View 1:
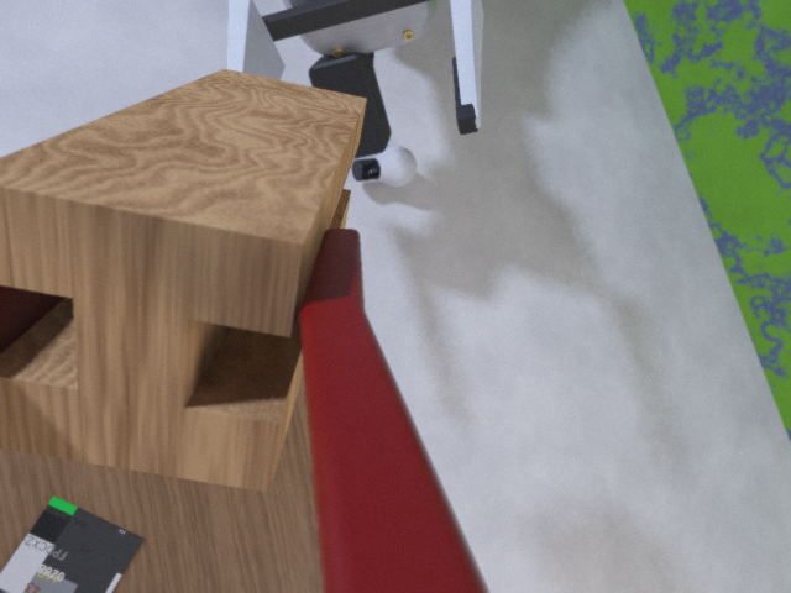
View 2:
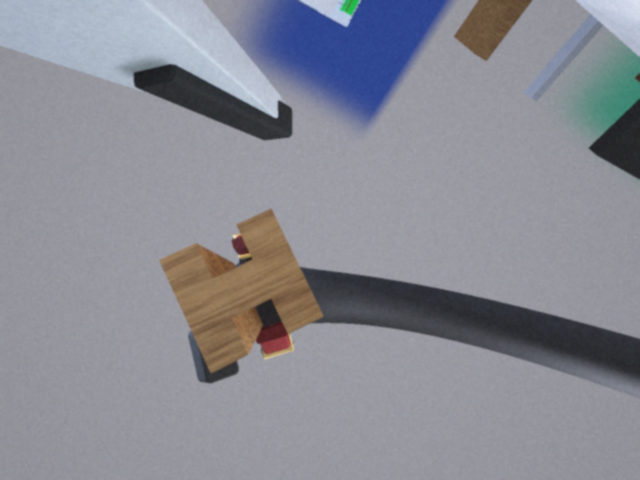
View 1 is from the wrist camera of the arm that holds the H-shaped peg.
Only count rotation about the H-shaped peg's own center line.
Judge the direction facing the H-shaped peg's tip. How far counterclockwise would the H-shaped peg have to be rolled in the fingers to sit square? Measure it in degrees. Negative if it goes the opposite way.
-11
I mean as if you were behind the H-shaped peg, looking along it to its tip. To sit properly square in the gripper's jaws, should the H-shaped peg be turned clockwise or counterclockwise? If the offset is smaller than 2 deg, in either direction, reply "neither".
Counterclockwise
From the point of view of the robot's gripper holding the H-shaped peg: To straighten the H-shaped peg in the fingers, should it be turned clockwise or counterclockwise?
Counterclockwise
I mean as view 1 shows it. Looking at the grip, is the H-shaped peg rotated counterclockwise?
No
